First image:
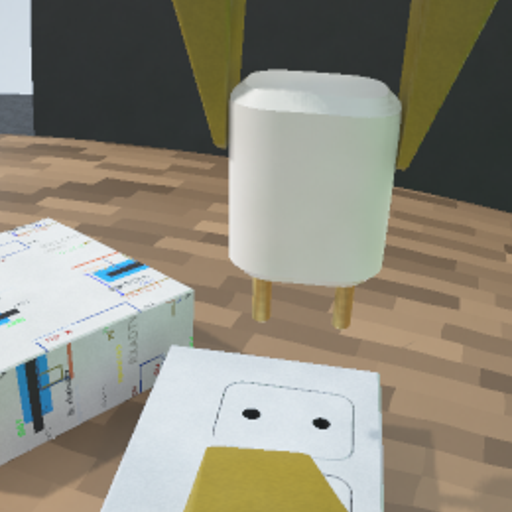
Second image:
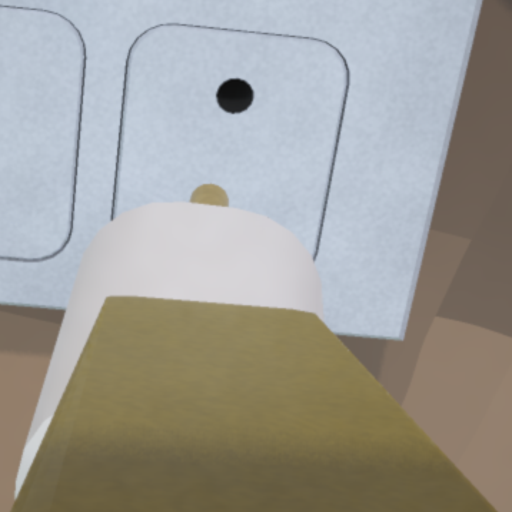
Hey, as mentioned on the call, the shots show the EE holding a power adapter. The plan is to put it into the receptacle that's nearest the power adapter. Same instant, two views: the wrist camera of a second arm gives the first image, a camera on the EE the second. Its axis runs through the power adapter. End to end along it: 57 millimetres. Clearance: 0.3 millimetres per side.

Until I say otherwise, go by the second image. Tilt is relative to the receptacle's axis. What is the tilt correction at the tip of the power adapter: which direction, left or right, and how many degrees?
Left, 4°
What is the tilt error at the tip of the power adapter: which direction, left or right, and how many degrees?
Right, 4°
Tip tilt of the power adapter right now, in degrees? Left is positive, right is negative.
-4°
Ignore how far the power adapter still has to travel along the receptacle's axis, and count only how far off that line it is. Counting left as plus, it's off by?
4.3 mm
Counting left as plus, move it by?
-4.3 mm
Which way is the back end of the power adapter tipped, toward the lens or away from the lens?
Toward the lens
